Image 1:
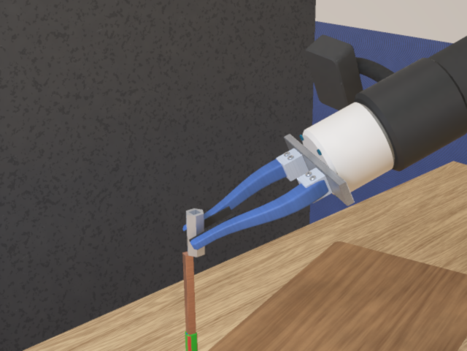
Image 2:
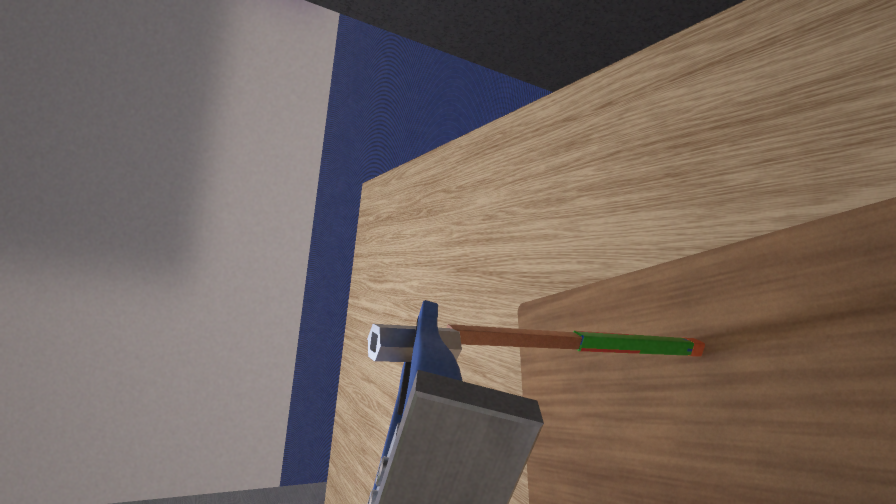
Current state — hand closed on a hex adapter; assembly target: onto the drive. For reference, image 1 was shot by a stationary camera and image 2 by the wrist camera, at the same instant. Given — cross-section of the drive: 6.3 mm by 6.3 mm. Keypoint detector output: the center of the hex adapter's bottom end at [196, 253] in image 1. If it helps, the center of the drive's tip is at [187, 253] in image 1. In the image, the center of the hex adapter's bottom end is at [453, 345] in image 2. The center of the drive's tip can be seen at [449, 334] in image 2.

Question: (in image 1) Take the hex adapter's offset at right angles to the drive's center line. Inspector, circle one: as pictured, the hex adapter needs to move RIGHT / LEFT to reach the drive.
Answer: Left

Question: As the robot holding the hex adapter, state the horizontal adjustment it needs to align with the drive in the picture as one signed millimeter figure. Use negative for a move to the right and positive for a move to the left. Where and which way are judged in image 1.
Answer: +6.2 mm

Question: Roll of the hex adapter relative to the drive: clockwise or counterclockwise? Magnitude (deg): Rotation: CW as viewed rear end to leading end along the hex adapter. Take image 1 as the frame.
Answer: counterclockwise, 11.6 deg

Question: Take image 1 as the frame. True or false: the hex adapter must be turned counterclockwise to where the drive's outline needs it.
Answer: False
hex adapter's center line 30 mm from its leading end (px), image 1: [194, 216]
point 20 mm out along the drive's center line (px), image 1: [186, 229]
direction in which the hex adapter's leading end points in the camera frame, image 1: [0.01, 0.93, 0.37]
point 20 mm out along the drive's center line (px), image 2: [404, 331]
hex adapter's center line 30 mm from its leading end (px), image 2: [382, 342]
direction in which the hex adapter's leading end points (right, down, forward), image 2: [0.88, 0.13, 0.47]
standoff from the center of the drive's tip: 0.1 mm
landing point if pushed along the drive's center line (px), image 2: [453, 345]
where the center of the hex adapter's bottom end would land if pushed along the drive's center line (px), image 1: [196, 253]
